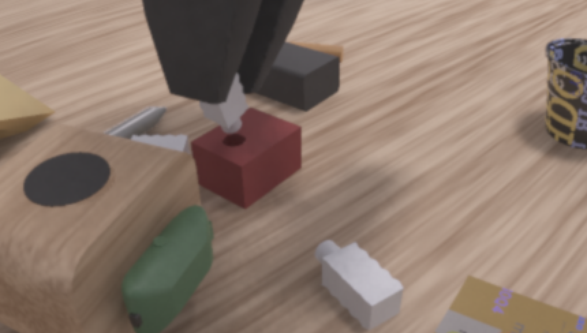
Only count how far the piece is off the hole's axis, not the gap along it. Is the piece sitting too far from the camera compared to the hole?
Yes

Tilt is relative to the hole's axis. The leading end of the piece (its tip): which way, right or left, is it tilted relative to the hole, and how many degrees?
Right, 12°

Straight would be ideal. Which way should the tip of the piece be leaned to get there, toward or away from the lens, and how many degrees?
Toward the lens, 16°

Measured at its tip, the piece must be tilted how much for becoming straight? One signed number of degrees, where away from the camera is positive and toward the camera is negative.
-16°

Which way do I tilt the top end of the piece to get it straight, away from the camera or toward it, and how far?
Away from the camera, 16 degrees
